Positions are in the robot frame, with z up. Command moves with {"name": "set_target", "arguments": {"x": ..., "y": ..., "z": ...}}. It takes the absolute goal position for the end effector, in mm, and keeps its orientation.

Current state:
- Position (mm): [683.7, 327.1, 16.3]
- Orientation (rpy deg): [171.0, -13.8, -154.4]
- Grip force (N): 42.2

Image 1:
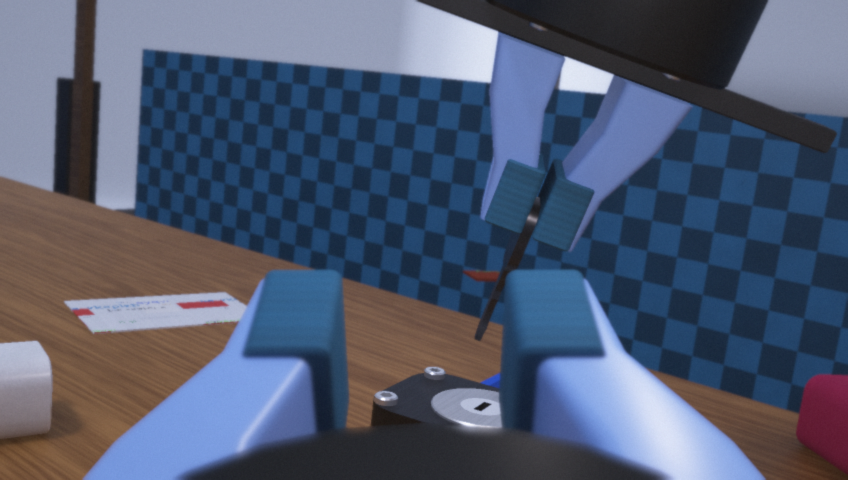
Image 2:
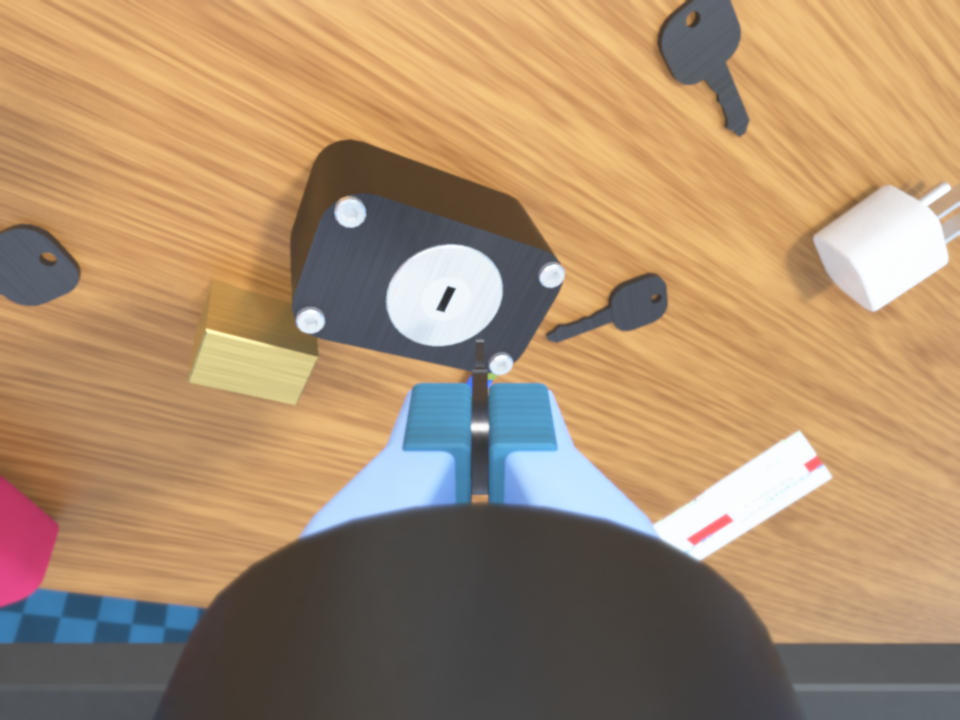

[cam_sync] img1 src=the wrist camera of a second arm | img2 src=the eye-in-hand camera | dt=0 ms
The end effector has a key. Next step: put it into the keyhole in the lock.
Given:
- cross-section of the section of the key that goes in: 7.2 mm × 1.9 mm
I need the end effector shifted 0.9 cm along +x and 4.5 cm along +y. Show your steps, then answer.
Now at [683.7, 327.1, 16.3]
Move by [9.0, 45.0, 0.0]
x: 683.7 + 9.0 = 692.7
y: 327.1 + 45.0 = 372.1
z: 16.3 + 0.0 = 16.3
Answer: {"name": "set_target", "arguments": {"x": 692.7, "y": 372.1, "z": 16.3}}

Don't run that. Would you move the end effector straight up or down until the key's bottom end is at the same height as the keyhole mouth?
{"name": "set_target", "arguments": {"x": 683.7, "y": 327.1, "z": -4.1}}
